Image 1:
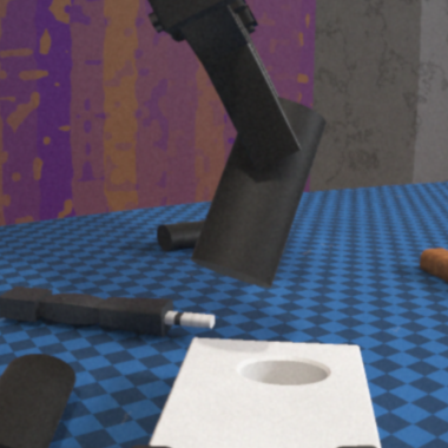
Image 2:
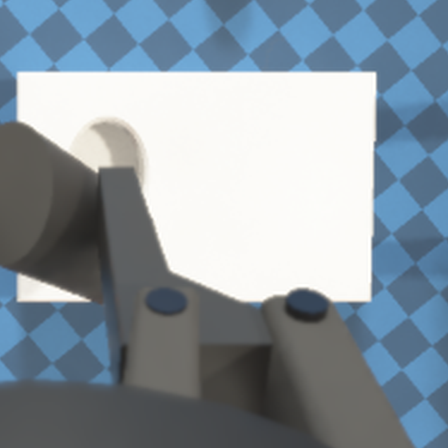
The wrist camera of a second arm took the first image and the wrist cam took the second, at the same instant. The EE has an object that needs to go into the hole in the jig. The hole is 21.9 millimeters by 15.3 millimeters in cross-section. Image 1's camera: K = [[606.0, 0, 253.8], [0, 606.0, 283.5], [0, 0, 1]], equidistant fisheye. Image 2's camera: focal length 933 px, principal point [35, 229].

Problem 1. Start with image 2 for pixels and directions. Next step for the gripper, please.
Swing the object's back end 25.9° right and 15.8° toward the bottom of the picture, pivoting on its tip. Move the object 1 mm left and 13 mm toward the top of the picture. Then slide it straight in.

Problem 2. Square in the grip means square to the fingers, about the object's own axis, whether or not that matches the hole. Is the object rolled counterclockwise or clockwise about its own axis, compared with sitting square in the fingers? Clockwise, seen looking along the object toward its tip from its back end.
clockwise

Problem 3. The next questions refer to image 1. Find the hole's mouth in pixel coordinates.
[283, 369]

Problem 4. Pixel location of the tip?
[230, 273]

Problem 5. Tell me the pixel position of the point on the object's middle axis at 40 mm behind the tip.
[283, 123]

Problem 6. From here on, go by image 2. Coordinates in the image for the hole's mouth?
[107, 175]

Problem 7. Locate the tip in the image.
[122, 253]

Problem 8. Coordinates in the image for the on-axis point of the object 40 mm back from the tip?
[19, 198]

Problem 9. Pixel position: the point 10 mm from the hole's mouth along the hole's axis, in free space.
[111, 175]

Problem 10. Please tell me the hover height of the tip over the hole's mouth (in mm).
25 mm

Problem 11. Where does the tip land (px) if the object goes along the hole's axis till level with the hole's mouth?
[111, 241]

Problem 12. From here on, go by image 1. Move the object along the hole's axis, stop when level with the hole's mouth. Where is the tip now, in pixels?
[229, 368]
